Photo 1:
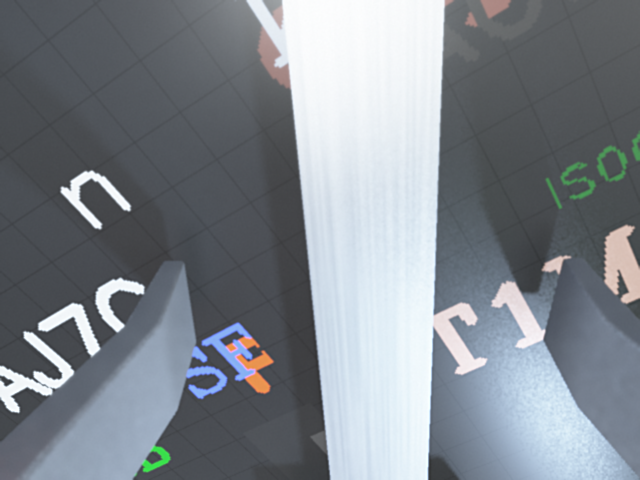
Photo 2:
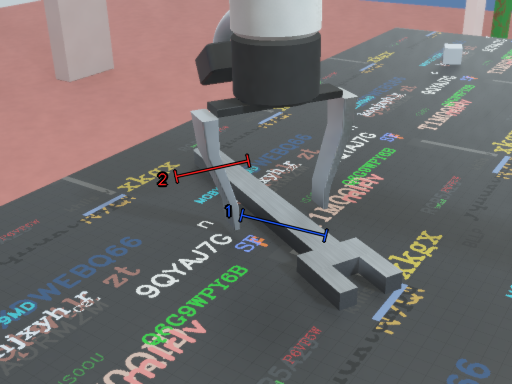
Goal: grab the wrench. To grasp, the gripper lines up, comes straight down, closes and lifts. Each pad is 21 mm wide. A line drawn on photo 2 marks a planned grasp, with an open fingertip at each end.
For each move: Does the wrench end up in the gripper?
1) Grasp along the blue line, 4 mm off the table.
No.
